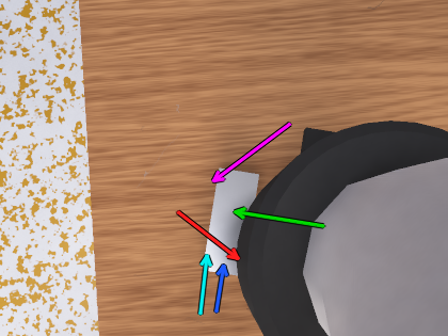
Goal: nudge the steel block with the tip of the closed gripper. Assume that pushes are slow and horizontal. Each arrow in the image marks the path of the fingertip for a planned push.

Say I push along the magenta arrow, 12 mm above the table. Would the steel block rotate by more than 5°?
Yes
